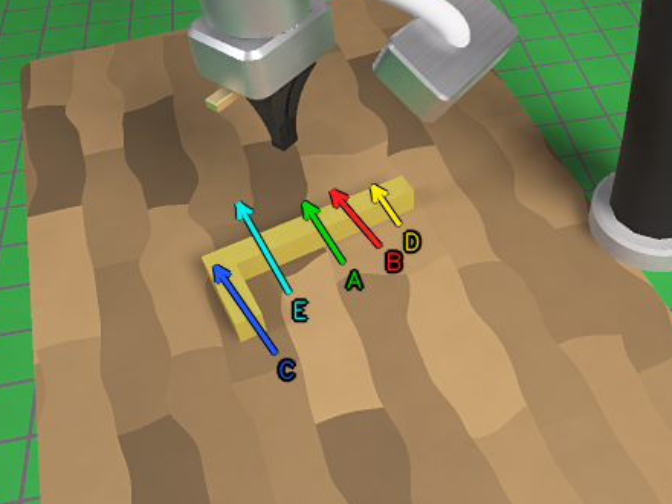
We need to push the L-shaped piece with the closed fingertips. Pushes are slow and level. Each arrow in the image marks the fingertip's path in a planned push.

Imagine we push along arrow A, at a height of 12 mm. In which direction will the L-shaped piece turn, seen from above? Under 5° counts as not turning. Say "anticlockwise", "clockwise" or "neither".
anticlockwise
